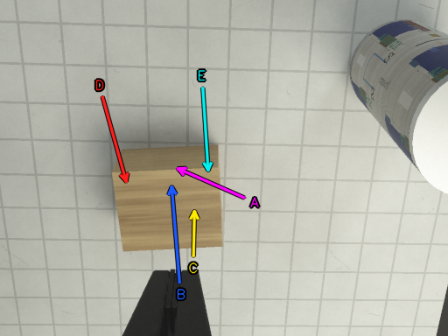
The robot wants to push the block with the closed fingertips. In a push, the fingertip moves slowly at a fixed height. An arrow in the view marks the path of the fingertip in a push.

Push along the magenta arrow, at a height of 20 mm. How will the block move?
It slides, and turns counterclockwise by about 25° (seen from above).
